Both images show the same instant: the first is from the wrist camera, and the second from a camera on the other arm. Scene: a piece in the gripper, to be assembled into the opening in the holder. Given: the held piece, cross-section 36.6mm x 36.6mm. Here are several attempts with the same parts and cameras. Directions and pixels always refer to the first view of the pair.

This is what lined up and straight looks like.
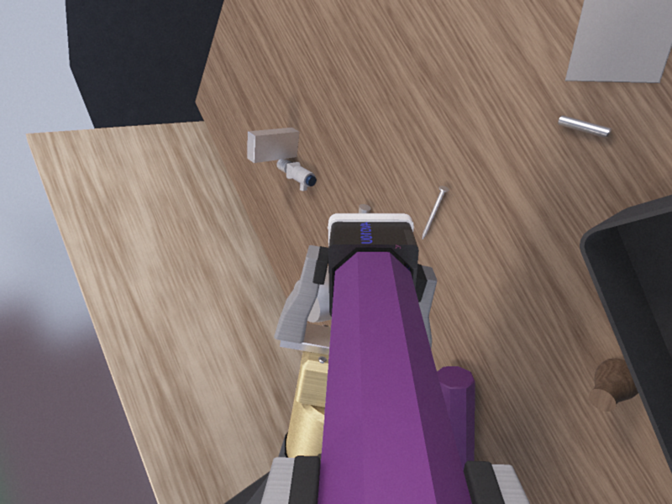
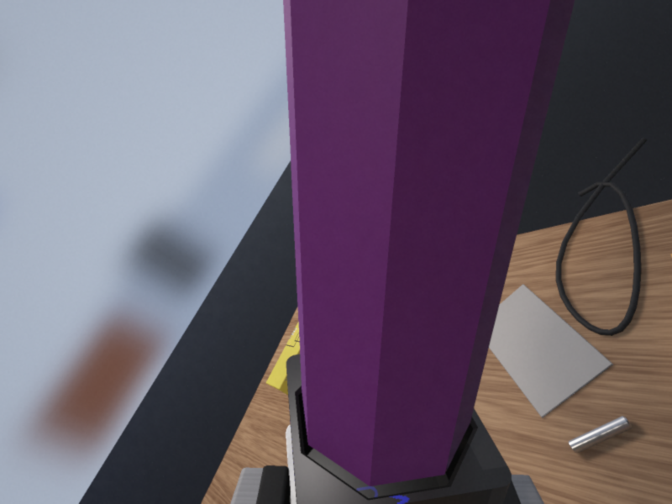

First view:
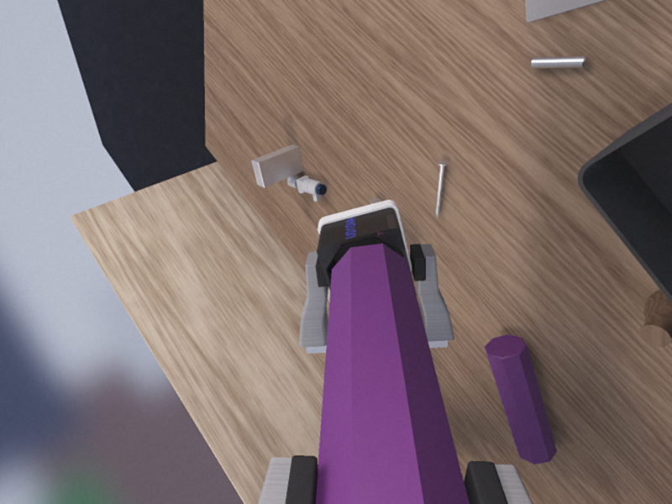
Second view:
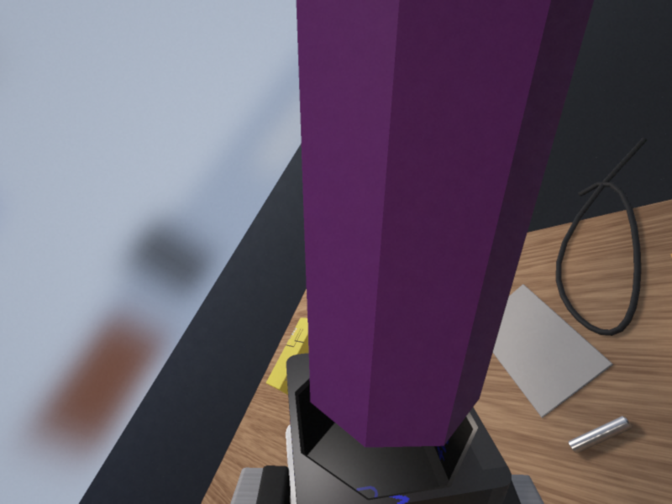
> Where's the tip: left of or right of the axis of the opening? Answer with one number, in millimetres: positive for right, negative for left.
1.5

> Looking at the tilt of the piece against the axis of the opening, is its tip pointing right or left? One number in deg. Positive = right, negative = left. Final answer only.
-0.2

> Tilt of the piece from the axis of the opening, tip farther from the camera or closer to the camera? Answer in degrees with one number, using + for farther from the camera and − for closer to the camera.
-2.3

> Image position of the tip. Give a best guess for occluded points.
(370, 276)

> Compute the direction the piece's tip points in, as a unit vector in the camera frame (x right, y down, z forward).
[0.04, -0.49, 0.87]

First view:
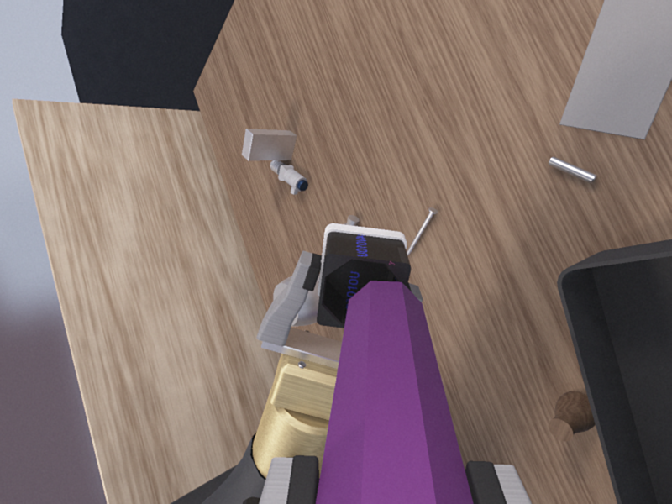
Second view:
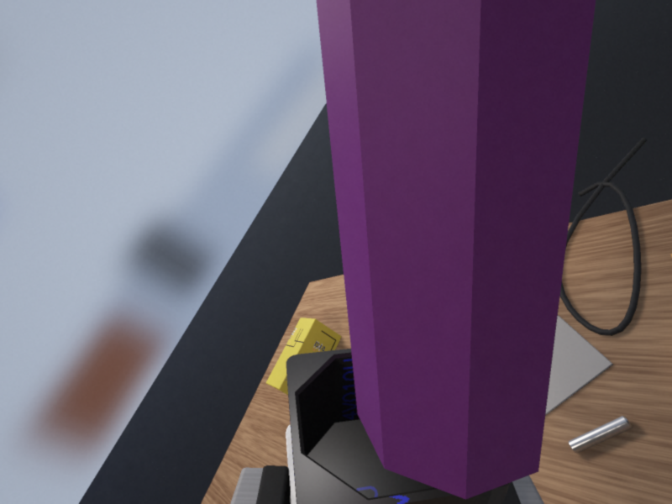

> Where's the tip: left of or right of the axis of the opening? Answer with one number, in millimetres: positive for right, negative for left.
10.6

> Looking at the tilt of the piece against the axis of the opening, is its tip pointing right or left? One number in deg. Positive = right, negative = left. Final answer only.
2.8

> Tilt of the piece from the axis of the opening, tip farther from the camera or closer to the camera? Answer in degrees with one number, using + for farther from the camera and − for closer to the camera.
8.6

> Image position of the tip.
(384, 313)

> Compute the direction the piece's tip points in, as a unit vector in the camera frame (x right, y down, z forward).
[0.11, -0.30, 0.95]

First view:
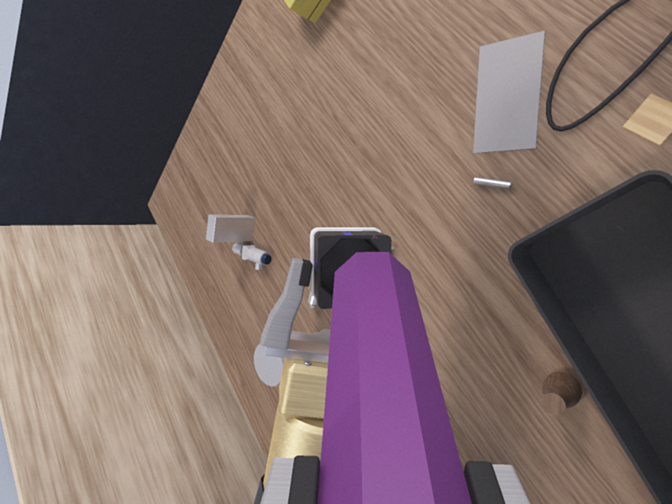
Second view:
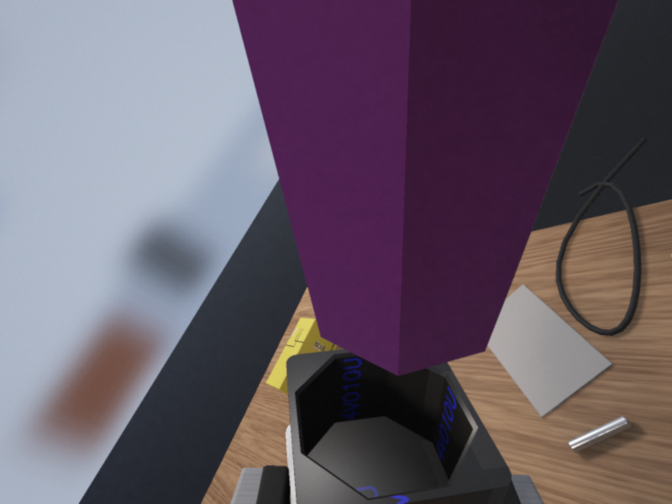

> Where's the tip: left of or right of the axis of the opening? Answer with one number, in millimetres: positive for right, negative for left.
2.3

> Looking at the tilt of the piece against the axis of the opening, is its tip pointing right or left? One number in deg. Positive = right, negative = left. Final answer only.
9.6

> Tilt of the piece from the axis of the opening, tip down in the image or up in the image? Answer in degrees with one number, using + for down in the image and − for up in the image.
-18.7

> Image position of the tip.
(372, 283)

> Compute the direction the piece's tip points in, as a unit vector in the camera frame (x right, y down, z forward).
[0.05, -0.46, 0.89]

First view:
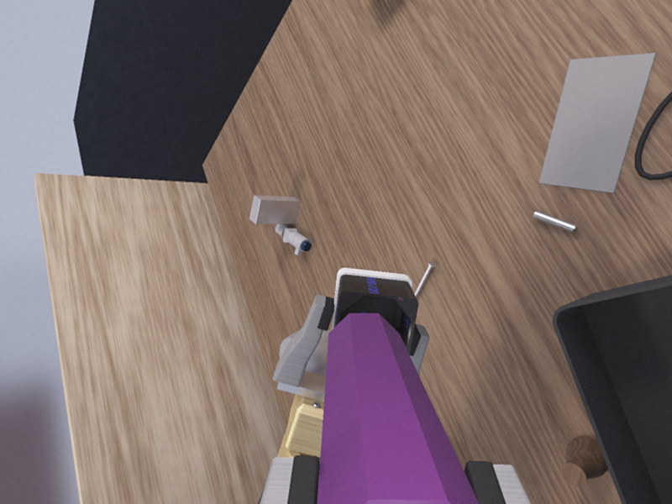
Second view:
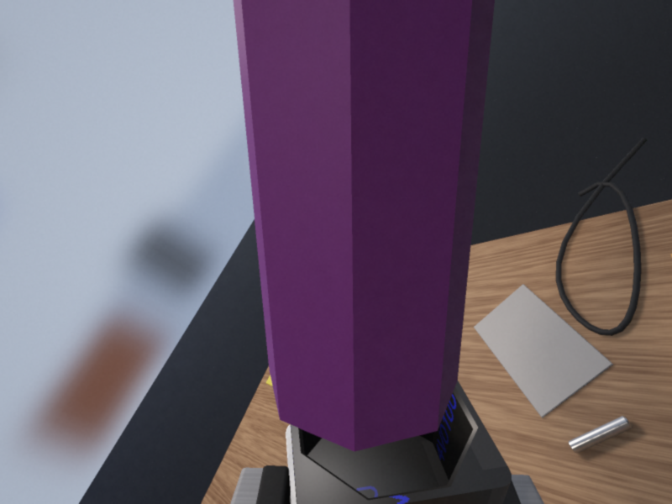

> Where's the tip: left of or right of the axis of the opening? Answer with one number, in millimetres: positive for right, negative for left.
-6.9

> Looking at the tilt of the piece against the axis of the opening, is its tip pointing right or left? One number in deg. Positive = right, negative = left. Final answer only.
-1.8

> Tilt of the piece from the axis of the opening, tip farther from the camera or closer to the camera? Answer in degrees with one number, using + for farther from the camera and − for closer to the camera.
8.2

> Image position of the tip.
(363, 346)

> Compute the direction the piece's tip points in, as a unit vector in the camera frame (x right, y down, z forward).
[0.02, -0.13, 0.99]
